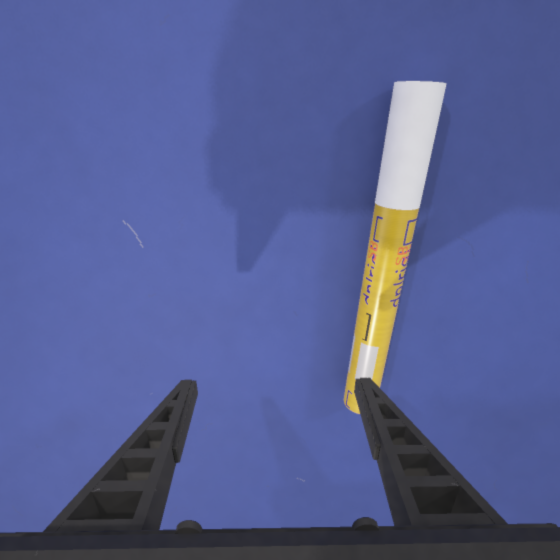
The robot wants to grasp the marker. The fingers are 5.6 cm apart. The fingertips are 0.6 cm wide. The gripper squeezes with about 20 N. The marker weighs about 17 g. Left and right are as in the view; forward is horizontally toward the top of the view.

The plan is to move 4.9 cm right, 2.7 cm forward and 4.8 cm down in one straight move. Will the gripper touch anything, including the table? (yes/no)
yes

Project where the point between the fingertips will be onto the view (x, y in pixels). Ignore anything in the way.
[383, 261]

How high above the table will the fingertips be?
-0.5 cm

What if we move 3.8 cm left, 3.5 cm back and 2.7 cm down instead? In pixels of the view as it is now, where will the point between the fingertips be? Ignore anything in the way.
[194, 402]

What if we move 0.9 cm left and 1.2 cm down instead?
[253, 364]

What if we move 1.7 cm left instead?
[228, 386]

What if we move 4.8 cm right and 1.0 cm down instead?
[400, 365]

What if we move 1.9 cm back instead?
[276, 424]

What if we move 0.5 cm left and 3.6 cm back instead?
[264, 455]
